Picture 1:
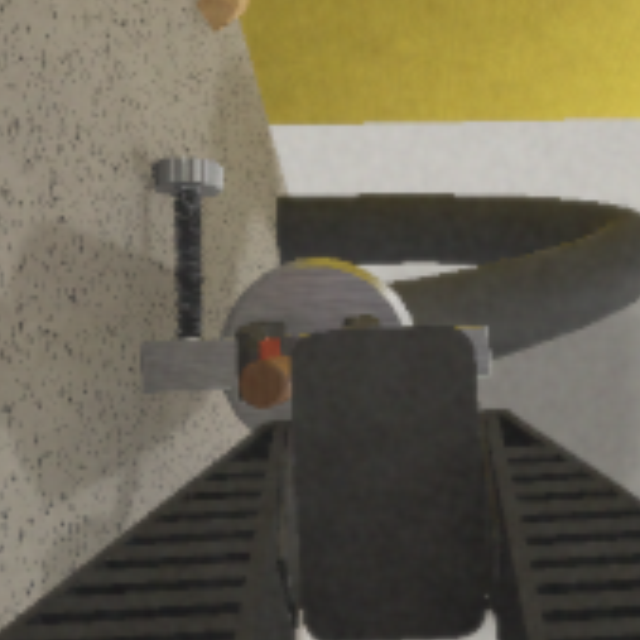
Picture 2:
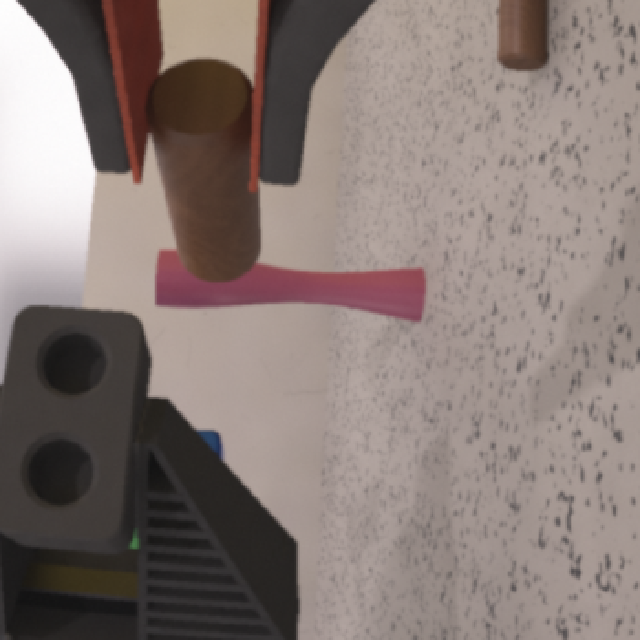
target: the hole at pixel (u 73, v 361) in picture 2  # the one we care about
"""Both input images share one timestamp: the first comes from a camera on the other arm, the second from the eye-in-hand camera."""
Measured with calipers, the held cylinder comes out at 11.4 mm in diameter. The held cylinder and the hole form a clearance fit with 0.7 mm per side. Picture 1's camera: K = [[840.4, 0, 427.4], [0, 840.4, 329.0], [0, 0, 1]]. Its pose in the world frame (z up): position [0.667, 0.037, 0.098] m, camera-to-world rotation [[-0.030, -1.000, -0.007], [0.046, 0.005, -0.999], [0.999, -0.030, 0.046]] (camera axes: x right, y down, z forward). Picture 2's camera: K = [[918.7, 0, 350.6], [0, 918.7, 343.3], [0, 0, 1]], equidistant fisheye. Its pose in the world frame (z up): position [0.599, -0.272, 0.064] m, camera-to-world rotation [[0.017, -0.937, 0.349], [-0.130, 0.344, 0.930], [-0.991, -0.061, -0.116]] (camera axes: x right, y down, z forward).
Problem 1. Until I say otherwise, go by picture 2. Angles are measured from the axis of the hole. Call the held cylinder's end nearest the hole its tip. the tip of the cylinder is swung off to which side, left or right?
right
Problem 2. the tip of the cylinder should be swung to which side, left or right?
left
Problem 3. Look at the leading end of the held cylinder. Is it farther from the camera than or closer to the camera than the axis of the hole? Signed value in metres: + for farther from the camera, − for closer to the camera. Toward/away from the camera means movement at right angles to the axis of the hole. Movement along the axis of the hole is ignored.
-0.0114
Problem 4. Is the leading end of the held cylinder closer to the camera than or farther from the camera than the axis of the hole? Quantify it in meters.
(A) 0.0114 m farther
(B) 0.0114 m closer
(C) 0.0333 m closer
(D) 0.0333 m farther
B
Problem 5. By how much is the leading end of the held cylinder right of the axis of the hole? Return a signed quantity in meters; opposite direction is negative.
0.0275
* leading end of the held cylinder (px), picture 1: (261, 384)
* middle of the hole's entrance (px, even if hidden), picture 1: (385, 396)
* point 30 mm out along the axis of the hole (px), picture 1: (388, 383)
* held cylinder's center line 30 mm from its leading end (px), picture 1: (285, 376)
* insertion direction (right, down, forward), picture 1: [0.03, 0.01, -1.00]
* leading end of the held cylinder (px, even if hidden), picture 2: (219, 246)
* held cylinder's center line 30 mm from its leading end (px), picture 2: (203, 122)
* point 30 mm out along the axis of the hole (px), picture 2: (43, 301)
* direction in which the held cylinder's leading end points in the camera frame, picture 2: [-0.07, 0.35, 0.94]
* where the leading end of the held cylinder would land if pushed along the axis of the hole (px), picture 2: (224, 376)
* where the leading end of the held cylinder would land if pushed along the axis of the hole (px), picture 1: (206, 409)
